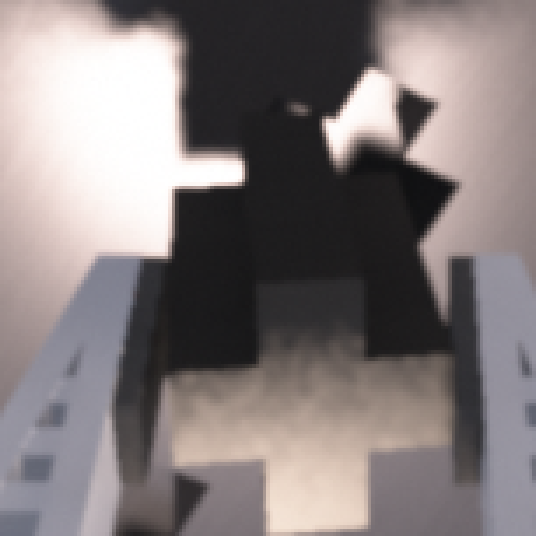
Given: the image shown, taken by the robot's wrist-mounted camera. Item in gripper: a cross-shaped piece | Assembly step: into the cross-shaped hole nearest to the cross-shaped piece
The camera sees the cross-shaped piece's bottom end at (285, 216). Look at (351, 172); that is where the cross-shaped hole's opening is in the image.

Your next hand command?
Tilt the cross-shaped piece's back end 6 deg to the far side, pivoting on its tip. Twist it 30 deg clockwise, as seen from its back end. Shift the cross-shaped piece 8 mm right and 2 mm to the far side. Then push it straight in.
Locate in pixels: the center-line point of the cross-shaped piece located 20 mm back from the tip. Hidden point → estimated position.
(297, 298)
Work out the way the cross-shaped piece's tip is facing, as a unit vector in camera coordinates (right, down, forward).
[-0.12, -0.37, 0.92]
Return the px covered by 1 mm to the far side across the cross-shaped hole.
7.7
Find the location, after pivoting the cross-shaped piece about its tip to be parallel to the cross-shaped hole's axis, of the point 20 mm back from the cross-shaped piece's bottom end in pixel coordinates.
(295, 317)
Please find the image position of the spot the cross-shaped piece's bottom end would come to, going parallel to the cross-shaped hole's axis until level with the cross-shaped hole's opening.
(280, 168)
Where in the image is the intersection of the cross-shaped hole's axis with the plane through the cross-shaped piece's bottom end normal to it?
(360, 220)
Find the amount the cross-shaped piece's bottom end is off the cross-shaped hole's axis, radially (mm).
8
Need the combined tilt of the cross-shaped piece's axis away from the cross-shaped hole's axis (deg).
6
